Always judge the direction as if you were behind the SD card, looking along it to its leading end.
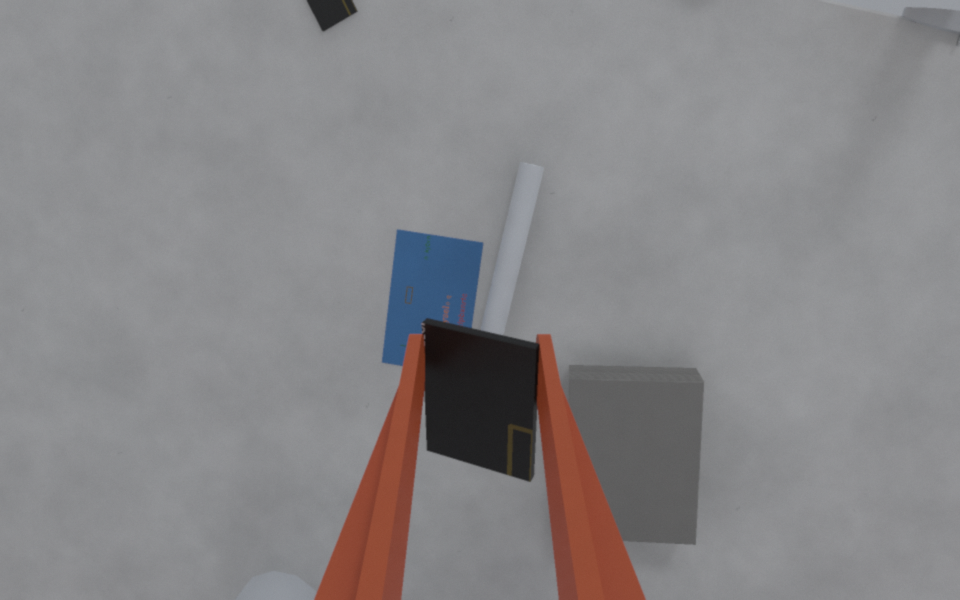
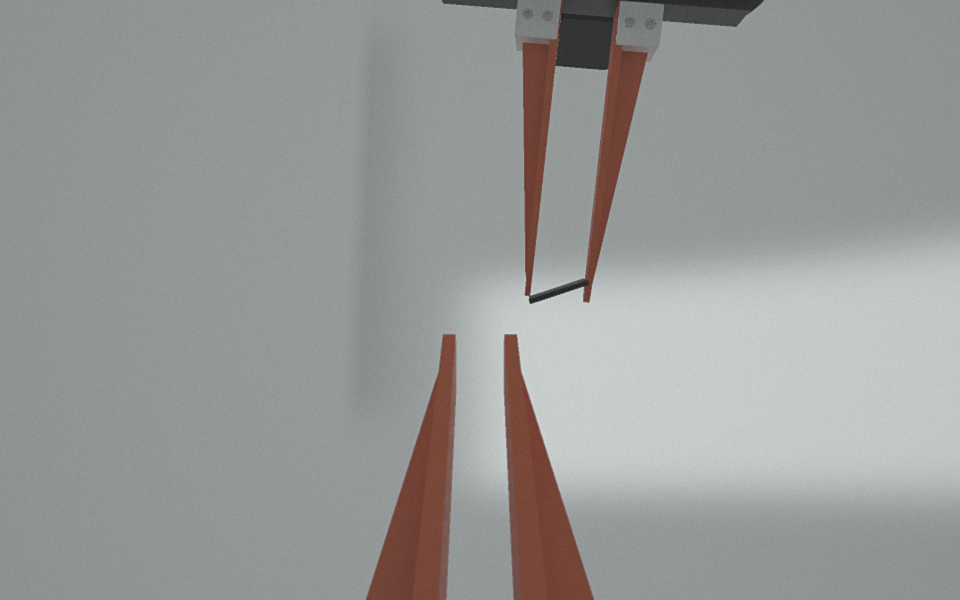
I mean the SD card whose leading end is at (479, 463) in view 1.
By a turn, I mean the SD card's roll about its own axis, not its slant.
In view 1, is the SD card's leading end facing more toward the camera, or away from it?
Away
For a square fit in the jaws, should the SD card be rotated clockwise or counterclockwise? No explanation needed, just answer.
Counterclockwise
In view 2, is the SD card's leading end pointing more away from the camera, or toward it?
Toward
